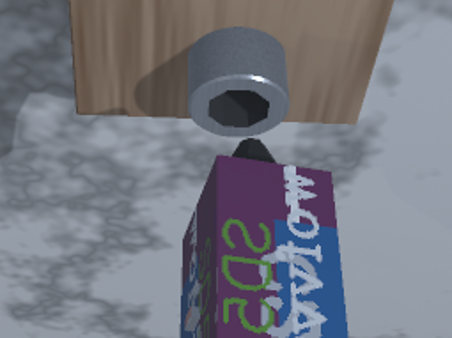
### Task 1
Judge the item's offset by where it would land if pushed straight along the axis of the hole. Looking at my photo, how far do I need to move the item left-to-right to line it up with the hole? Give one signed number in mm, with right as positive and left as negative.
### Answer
-1.6 mm
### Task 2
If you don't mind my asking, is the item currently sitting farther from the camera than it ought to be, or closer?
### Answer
closer
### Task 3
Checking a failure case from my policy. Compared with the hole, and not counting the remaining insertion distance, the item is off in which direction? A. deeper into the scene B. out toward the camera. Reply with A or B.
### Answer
B
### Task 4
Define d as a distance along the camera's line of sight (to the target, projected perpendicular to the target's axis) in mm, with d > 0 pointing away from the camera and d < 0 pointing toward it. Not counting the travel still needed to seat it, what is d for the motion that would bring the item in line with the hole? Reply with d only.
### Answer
6.8
